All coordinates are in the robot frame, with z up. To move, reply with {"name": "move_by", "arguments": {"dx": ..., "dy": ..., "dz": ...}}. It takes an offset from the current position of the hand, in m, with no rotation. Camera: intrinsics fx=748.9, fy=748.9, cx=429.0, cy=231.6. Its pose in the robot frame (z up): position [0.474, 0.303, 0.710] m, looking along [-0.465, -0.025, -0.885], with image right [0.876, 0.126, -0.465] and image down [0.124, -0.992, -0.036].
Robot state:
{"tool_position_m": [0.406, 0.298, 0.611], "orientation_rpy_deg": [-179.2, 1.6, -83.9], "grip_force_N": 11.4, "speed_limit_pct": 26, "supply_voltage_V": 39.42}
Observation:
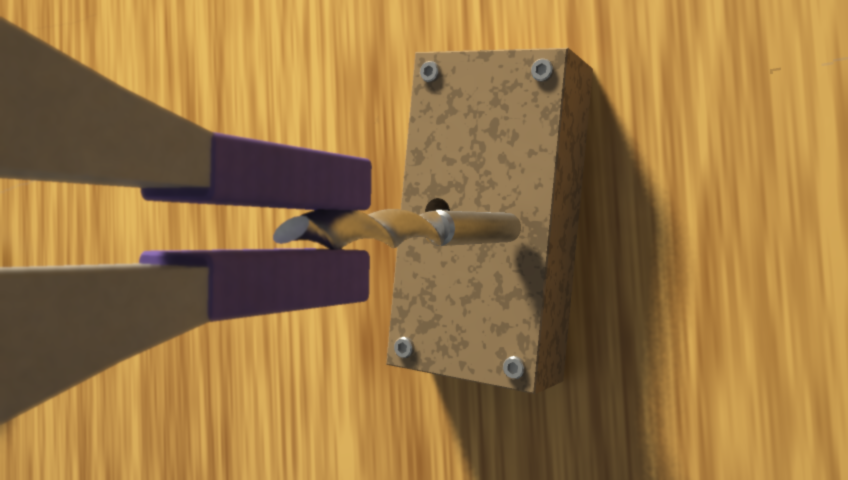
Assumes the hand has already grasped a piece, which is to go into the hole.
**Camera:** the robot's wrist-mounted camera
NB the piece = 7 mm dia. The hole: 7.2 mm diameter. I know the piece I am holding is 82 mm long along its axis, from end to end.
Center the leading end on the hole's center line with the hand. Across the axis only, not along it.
{"name": "move_by", "arguments": {"dx": -0.021, "dy": 0.001, "dz": 0.000}}

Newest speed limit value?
26%

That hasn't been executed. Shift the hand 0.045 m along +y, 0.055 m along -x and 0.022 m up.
{"name": "move_by", "arguments": {"dx": -0.055, "dy": 0.045, "dz": 0.022}}
